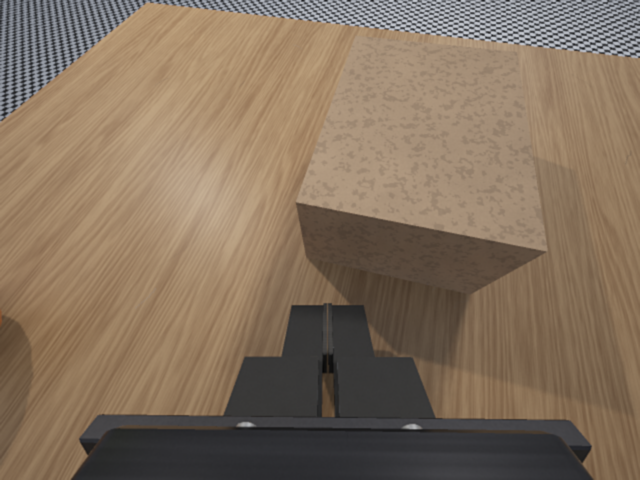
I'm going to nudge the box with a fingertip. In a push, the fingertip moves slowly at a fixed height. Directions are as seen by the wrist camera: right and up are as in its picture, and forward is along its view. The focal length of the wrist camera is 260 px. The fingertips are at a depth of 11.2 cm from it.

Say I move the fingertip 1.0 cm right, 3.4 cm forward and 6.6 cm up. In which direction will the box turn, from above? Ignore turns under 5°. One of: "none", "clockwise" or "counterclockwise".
clockwise
